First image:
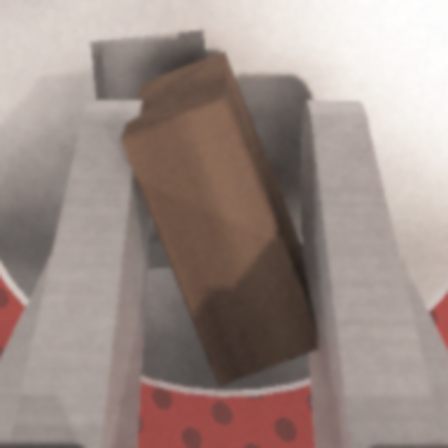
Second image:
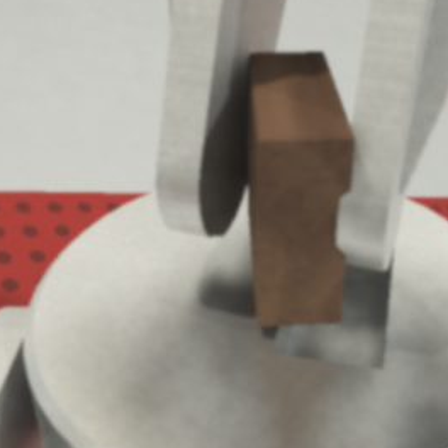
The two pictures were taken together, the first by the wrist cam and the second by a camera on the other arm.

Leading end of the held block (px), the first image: (222, 164)
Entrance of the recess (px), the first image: (159, 151)
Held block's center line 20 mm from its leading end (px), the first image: (222, 234)
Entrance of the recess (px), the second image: (340, 288)
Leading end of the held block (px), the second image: (289, 266)
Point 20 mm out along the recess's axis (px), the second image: (352, 130)
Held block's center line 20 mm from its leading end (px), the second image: (294, 108)
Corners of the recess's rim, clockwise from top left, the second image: (306, 225), (395, 236), (383, 369), (271, 353)
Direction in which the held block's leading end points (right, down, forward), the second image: [-0.01, 0.85, 0.52]
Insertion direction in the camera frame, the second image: [-0.01, 0.85, 0.52]
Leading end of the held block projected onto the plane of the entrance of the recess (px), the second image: (289, 273)
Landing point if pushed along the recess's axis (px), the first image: (222, 161)
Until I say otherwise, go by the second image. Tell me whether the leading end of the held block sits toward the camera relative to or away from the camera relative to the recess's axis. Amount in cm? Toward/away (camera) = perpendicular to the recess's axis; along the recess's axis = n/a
Away, 0.2 cm
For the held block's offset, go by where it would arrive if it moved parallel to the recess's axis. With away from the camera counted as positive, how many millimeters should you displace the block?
-2 mm
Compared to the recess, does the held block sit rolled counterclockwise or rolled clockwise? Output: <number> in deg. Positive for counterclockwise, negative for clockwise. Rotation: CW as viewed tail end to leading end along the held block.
+15
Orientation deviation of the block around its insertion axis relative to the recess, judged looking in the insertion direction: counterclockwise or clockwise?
counterclockwise
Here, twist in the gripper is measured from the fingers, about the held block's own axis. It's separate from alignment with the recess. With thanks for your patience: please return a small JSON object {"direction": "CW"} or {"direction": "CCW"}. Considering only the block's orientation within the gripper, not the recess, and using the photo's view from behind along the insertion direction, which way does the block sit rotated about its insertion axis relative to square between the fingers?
{"direction": "CCW"}
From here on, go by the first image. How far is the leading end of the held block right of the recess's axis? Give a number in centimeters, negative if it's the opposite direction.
+0.6
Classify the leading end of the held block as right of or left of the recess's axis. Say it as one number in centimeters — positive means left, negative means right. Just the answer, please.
-0.6
